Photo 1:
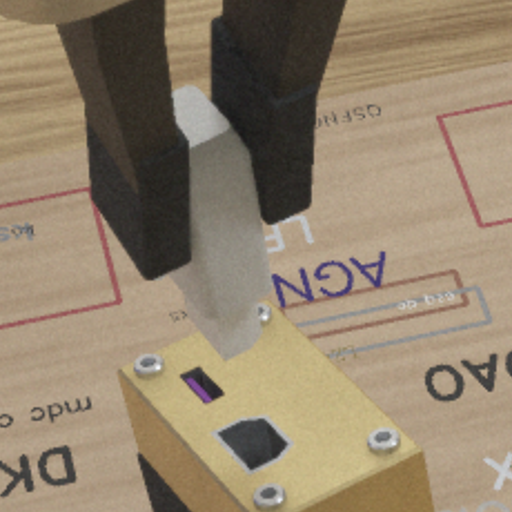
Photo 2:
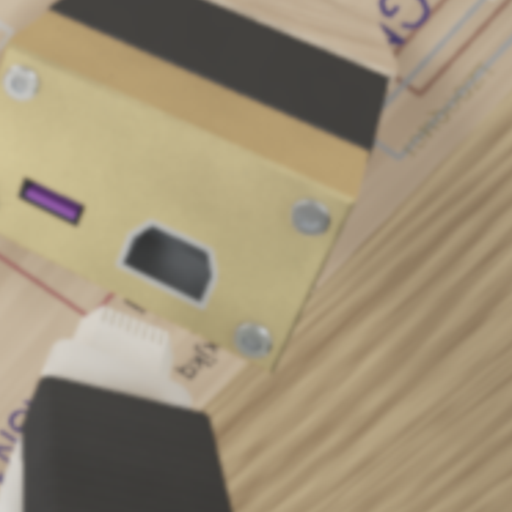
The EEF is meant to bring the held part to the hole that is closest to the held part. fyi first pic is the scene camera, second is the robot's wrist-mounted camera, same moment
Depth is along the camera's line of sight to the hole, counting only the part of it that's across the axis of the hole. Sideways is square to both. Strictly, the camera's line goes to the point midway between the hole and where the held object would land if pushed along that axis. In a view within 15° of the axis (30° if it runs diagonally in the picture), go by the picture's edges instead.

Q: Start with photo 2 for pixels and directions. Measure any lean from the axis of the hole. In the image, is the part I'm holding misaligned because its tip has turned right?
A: No
